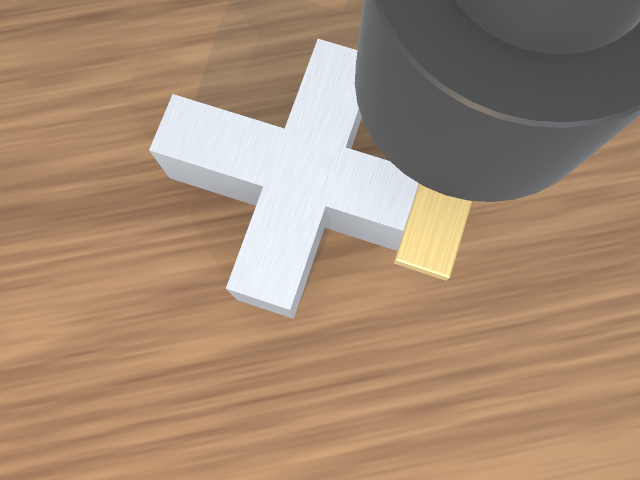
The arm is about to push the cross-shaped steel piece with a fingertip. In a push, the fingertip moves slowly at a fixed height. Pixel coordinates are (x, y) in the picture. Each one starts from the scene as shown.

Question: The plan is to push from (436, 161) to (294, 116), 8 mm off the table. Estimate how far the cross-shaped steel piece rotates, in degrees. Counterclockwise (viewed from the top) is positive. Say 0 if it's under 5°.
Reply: 31

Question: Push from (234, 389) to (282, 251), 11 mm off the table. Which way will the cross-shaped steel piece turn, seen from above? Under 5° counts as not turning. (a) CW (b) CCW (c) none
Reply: c

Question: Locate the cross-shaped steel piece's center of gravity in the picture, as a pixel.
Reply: (305, 180)

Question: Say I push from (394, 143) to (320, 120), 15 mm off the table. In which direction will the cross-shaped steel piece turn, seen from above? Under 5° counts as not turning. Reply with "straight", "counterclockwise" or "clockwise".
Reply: counterclockwise

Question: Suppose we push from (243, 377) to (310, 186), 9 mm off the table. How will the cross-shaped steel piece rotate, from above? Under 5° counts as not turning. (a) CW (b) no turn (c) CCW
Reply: b

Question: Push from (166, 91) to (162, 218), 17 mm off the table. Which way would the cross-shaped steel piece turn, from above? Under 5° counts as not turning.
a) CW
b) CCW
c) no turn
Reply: b

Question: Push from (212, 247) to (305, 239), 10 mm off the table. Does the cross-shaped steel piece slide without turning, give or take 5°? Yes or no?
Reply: No

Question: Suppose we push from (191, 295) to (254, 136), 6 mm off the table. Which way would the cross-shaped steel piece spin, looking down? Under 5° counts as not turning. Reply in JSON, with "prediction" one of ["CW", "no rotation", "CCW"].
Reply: {"prediction": "CW"}

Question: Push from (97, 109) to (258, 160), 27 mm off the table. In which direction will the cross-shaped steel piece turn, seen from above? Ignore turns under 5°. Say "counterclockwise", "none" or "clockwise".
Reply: none

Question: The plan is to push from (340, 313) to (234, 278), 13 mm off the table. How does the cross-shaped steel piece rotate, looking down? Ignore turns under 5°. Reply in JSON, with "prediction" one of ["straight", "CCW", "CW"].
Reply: {"prediction": "CW"}
